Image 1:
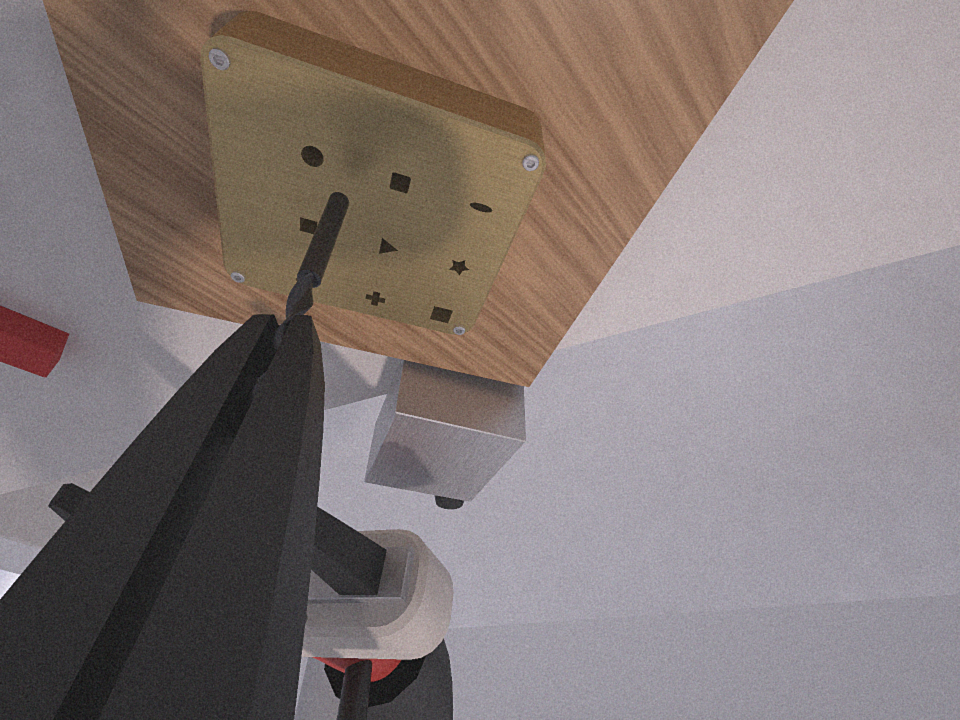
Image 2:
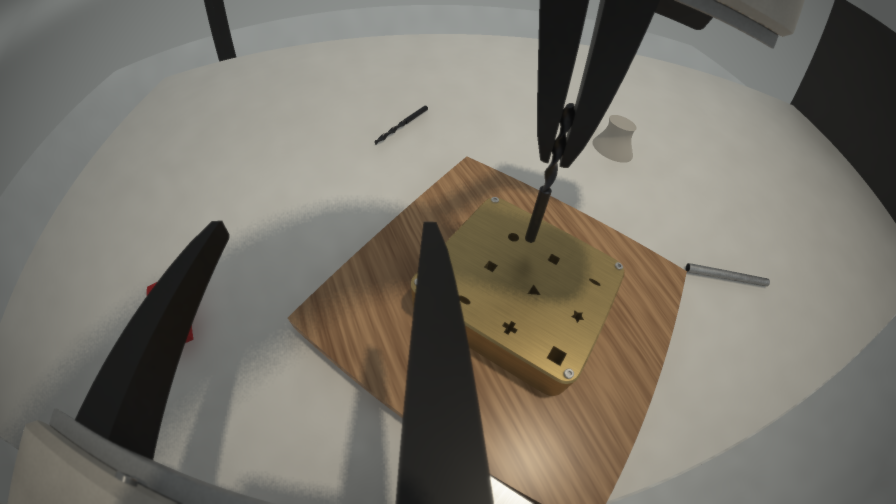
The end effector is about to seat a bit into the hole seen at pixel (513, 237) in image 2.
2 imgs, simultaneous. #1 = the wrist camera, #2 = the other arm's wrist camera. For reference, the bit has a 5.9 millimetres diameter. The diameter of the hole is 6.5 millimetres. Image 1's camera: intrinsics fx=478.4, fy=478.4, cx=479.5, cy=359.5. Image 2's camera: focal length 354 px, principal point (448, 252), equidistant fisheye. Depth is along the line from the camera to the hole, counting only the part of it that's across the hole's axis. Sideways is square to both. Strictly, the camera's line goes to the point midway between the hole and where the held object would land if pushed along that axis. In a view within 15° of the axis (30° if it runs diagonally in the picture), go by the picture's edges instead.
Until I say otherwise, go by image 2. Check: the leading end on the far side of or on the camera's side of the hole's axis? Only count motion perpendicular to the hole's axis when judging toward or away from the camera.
camera's side
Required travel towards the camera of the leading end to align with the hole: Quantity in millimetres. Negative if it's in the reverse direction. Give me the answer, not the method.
-7.4
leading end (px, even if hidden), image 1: (339, 199)
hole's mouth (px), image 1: (312, 156)
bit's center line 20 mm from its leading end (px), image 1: (323, 241)
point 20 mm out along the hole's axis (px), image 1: (293, 193)
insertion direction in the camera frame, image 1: [0.03, -0.77, 0.64]
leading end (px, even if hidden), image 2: (529, 239)
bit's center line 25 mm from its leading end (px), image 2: (540, 205)
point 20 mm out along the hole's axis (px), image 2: (520, 212)
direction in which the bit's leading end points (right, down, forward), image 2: [-0.04, 0.62, 0.78]
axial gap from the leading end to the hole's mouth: 10.3 mm
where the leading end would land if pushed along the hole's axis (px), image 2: (525, 251)
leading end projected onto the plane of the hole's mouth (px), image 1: (346, 181)
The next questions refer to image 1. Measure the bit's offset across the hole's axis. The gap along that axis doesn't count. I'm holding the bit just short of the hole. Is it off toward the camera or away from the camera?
It's off away from the camera.
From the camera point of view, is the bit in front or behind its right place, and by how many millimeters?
Behind, 1.8 mm
